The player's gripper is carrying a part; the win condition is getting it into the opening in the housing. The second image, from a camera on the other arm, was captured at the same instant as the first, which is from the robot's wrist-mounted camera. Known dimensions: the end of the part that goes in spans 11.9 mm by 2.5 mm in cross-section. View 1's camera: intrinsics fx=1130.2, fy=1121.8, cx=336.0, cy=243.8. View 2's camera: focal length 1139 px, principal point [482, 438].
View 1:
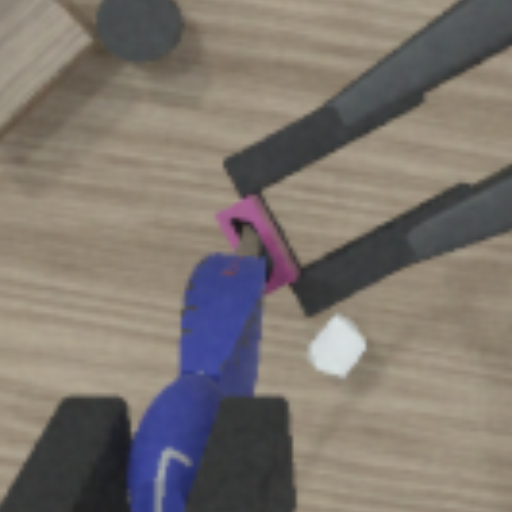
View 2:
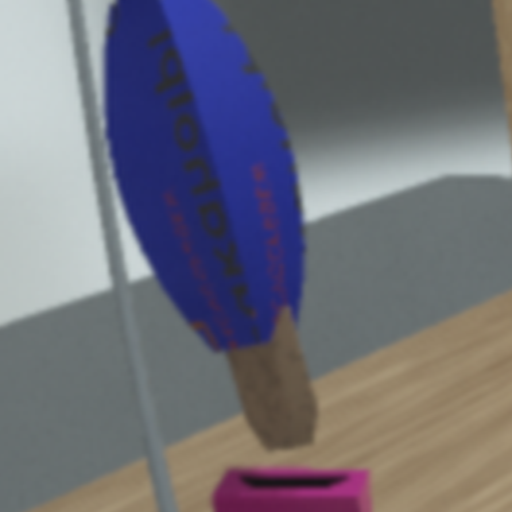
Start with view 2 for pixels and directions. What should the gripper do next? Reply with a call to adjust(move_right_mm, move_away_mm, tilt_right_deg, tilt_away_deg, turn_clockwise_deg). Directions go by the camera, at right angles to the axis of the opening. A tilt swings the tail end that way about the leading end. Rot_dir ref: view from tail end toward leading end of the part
adjust(0.3, 0.0, 11, -15, -35)
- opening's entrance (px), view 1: [255, 247]
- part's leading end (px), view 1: [253, 250]
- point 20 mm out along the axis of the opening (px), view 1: [243, 257]
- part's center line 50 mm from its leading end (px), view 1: [197, 404]
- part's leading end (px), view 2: [285, 448]
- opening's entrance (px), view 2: [291, 481]
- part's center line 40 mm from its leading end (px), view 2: [176, 82]
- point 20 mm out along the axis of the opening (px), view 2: [274, 310]
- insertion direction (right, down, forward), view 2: [0.02, 0.91, 0.41]
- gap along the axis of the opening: 4.1 mm
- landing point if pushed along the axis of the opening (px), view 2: [289, 481]
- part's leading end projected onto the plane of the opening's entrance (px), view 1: [255, 248]
